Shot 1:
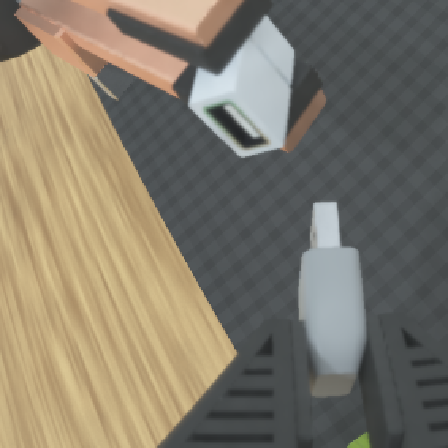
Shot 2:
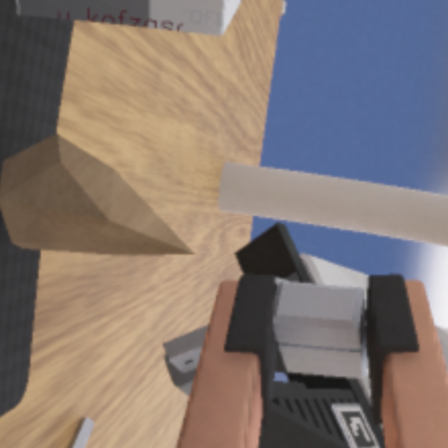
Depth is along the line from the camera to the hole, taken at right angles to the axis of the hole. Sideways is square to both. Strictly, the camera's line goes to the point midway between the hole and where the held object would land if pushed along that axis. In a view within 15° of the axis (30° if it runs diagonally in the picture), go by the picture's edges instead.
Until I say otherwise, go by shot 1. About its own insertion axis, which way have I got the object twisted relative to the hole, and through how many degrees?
Clockwise, through 31 degrees.

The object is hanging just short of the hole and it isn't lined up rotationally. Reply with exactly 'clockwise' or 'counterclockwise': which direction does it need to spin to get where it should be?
counterclockwise

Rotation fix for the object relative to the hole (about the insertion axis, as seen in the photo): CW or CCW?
CCW

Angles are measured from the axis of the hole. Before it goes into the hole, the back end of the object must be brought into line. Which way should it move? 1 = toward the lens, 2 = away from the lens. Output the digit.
2

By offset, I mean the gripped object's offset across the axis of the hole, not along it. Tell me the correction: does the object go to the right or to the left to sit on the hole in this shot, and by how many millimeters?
To the left, 18 millimeters

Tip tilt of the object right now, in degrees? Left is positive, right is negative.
+8°

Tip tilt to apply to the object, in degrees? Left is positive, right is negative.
-8°

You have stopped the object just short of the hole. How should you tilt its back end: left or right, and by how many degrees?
Left, 8°

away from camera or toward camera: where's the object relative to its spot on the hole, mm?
away from camera, 26 mm

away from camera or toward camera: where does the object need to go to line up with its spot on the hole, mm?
toward camera, 26 mm
